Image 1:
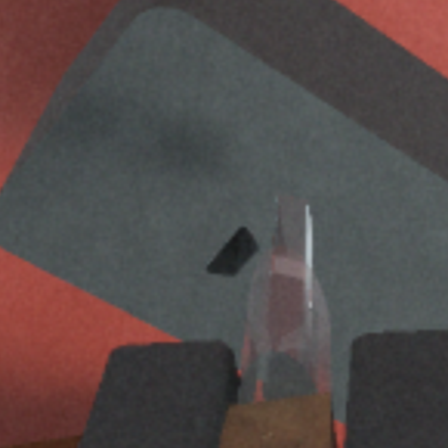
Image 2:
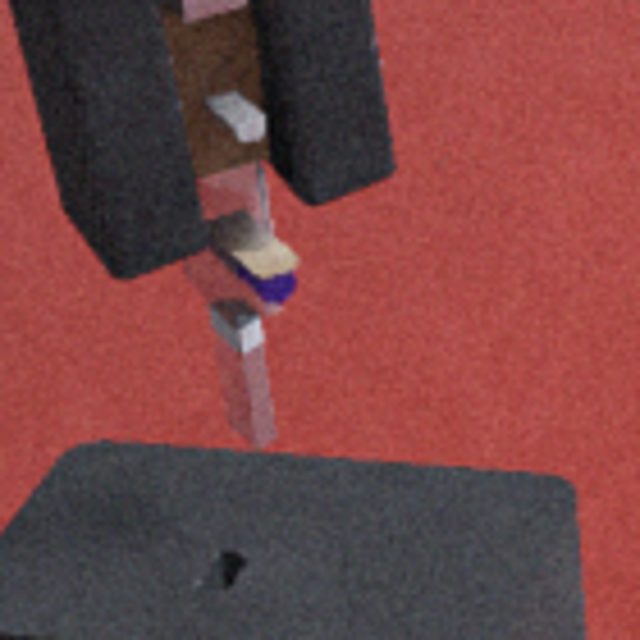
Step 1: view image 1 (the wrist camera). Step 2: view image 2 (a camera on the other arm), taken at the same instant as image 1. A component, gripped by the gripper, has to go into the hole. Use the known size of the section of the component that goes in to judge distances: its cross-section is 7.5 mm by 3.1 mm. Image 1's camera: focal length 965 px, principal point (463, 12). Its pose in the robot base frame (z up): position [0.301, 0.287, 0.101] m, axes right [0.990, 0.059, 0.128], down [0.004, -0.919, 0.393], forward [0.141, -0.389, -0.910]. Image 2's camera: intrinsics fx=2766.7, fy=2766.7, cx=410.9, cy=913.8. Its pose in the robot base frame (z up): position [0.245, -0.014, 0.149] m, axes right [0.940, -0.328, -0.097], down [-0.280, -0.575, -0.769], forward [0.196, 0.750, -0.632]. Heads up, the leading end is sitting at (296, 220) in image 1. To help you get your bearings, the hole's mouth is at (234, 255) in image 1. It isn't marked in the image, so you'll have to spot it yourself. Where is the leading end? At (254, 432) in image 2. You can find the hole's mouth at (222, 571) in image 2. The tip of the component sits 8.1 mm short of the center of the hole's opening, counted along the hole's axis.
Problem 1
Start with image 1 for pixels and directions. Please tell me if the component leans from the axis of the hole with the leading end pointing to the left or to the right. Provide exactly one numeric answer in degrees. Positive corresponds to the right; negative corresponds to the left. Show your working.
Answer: Leading end at (296, 220)
20 mm back along its center line: (289, 354)
If it were straight, that would be at (289, 354)
The difference has a component of 0.0 px to the right
At about 11.45 px/mm, that's 0.0 / 11.45 = 0.0 mm
Its back end leans asin(0.0 / 20) = 0° that way
Answer: 0
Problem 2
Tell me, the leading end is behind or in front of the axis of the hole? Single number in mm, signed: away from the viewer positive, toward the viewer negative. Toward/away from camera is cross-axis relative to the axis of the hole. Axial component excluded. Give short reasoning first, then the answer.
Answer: Image 1: leading end at (296, 220), hole at (234, 255)
Image 2: leading end at (254, 432), hole at (222, 571)
Let g be the gap along the axis, d the offset away from image 1's camera, and s the offset to the right in image 1
s ≈ 6.4 mm
In image 1 it looks -4.2 mm out along the axis: 0.6 g + 0.8 d - 0.04 s = -4.2
In image 2 it looks 13.0 mm out along the axis: 0.85 g - 0.52 d + 0.05 s = 13.0
Solving: g = 8.2 mm, d = -11.0 mm
Answer: -11.0
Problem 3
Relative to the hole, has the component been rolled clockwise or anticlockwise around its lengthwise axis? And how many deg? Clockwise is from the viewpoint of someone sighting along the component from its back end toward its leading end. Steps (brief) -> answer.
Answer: Across its leading end, its midline runs from (281, 222) to (310, 218)
Matched to the hole, that would run from (284, 213) to (307, 227)
So it's rolled about 43° anticlockwise
Answer: anticlockwise, 43 degrees
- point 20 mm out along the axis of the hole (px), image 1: (216, 381)
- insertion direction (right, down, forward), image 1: [-0.13, -0.39, 0.91]
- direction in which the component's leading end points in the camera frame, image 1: [-0.13, -0.39, 0.91]
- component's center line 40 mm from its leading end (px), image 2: (195, 43)
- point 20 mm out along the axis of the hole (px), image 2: (192, 389)
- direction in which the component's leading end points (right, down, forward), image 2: [0.10, 0.77, 0.63]
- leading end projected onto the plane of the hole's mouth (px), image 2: (264, 502)
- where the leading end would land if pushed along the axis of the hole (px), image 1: (298, 178)
